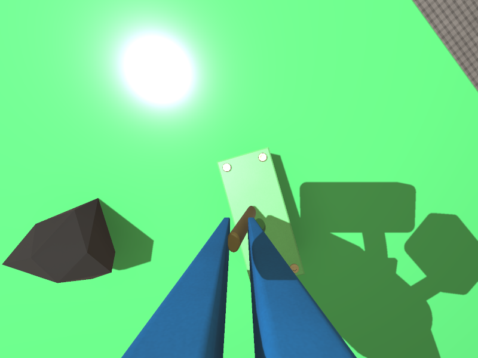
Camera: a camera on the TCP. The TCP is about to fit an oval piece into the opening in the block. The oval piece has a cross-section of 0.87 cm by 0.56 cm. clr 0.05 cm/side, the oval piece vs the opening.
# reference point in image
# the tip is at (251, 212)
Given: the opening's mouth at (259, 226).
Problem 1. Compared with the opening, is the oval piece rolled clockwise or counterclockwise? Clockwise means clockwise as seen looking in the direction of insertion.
clockwise
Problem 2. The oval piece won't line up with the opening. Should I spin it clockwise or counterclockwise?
Spin it 16° counterclockwise.
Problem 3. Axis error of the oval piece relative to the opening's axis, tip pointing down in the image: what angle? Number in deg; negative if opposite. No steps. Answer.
-6
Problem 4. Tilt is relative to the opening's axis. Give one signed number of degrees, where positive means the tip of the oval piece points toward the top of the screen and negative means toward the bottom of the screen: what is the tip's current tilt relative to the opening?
6
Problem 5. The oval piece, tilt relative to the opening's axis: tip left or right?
right
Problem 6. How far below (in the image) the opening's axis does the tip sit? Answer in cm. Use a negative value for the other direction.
-0.89
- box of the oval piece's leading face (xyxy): [247, 206, 255, 218]
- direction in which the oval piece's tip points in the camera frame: [0.18, -0.10, 0.98]
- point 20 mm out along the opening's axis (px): (260, 231)
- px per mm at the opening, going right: 1.6
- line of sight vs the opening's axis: 9°
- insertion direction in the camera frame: [0.07, 0.01, 1.00]
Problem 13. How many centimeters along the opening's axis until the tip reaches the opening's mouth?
Can't tell exactly from nearly end-on: about 0.00 to 0.70 cm. A look from the side would settle it.
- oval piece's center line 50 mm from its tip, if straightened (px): (248, 225)
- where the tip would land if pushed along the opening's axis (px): (251, 211)
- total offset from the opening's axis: 1.03 cm
